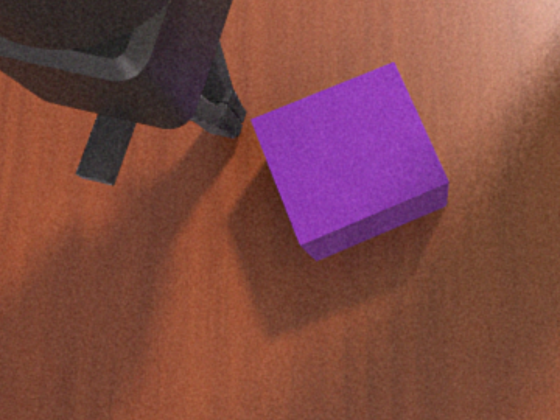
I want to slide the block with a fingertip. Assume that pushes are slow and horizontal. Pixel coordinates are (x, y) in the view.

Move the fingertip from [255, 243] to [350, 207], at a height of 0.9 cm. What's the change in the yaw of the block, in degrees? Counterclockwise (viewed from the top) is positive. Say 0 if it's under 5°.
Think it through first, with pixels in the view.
In the view, it goes mostly right.
The center of mass is at [354, 165]. Projected to the push's height, it's at [356, 172].
The push's line passes below the center of mass.
Pushing right, below the center of mass, turns it counterclockwise.
Answer: 19
